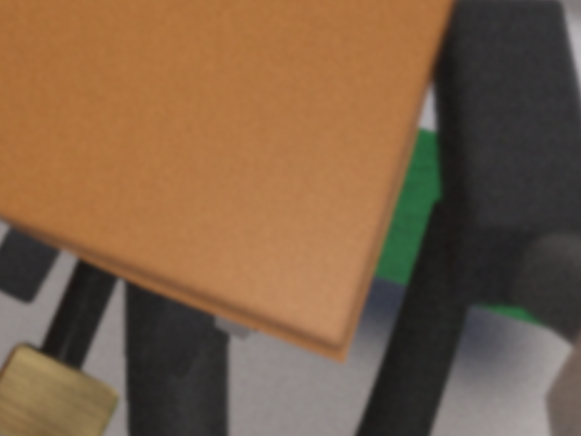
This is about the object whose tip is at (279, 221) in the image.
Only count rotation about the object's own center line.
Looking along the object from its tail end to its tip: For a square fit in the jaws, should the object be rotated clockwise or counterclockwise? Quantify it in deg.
17.3° counterclockwise

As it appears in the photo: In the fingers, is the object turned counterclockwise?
no

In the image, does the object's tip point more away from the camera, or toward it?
away

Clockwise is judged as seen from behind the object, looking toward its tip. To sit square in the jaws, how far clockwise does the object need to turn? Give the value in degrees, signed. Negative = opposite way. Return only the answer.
-17.3

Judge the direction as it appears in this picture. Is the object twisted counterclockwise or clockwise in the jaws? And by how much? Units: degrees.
17.3° clockwise
